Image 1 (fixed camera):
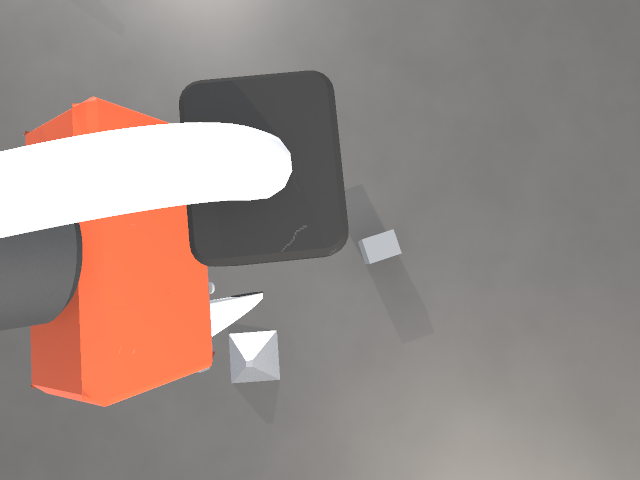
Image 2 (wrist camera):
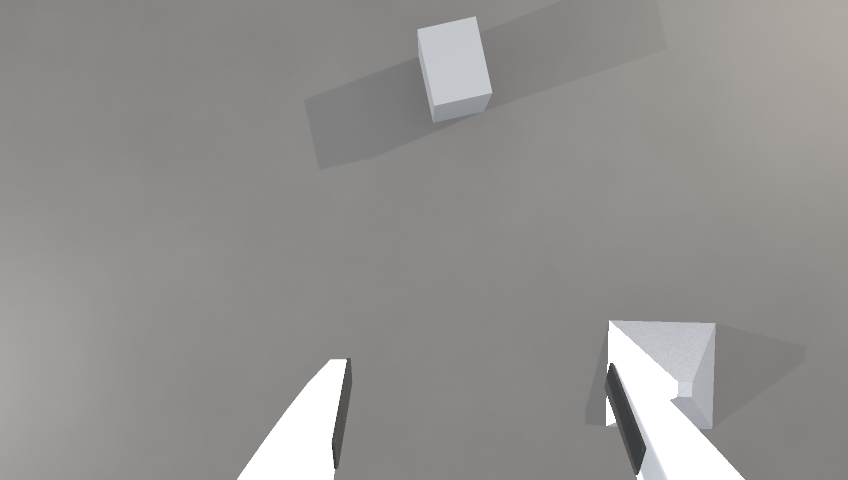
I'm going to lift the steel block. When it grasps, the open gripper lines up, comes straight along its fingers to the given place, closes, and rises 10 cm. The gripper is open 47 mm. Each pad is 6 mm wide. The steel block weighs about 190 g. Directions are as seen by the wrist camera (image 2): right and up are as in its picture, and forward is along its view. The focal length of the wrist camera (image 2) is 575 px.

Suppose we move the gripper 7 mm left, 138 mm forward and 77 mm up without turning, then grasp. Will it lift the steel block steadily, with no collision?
No.

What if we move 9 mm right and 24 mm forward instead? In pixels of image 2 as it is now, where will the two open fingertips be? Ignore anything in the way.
(406, 346) and (614, 350)

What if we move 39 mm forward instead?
(370, 334) and (557, 337)

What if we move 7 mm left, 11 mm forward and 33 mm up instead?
(322, 196) and (554, 200)

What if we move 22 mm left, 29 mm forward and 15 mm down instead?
(274, 407) and (474, 411)

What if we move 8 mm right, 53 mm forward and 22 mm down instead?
(405, 406) and (574, 409)

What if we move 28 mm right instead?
(500, 370) and (756, 374)
